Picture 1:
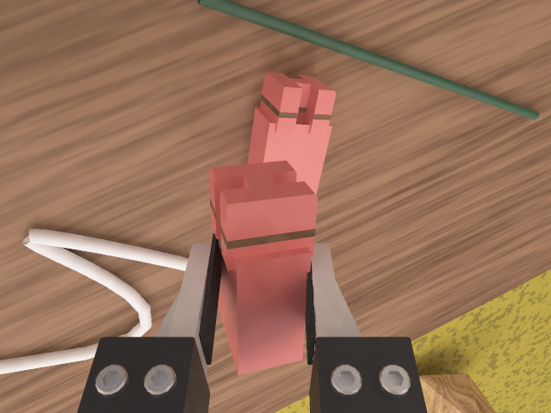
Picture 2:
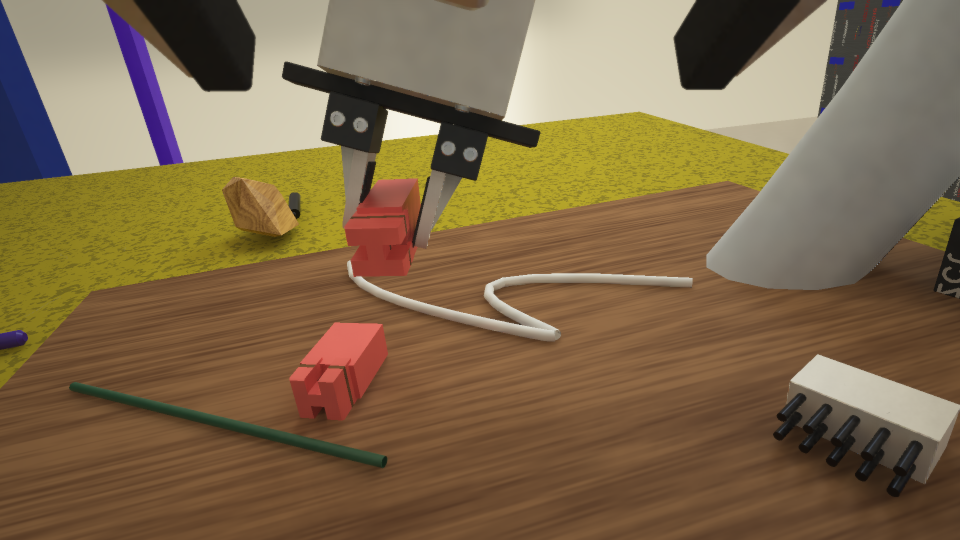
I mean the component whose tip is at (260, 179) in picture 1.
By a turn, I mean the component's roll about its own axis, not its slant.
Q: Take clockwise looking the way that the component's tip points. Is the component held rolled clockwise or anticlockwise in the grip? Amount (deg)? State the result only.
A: Clockwise, 18°

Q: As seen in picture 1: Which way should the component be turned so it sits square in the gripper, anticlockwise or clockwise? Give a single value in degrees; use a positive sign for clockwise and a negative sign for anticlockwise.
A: 18

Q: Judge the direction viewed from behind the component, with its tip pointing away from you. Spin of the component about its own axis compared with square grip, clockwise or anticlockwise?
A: Clockwise

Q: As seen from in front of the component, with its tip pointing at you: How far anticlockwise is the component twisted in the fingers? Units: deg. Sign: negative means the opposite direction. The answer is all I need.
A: 18
